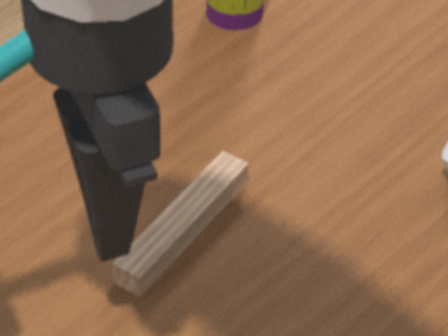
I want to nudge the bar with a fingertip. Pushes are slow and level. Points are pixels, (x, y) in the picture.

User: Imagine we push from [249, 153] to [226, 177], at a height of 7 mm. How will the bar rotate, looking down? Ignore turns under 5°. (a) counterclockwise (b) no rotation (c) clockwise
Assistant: b
